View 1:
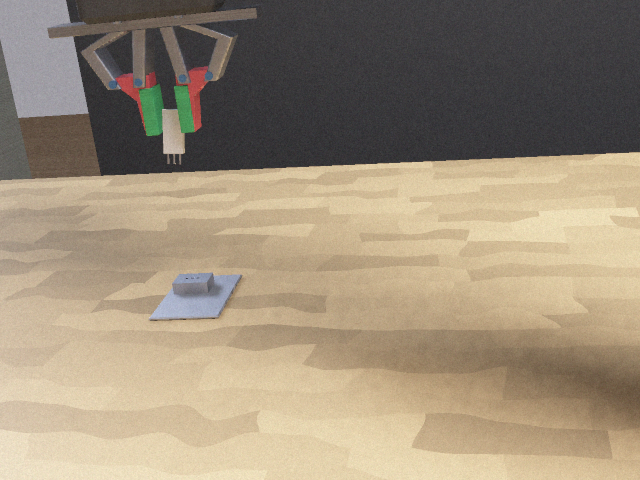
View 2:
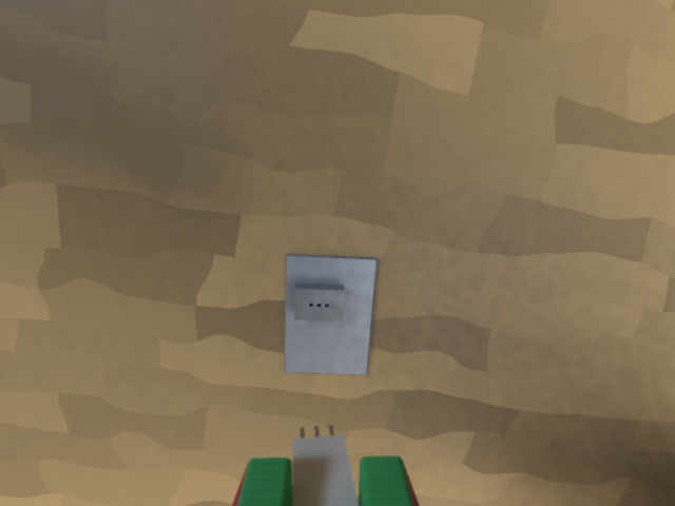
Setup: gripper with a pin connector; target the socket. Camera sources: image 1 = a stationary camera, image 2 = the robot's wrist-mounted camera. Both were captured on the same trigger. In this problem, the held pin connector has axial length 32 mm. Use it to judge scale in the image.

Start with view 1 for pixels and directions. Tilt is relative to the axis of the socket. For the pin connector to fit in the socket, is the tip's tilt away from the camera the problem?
No
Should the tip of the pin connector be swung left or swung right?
It should be swung right.
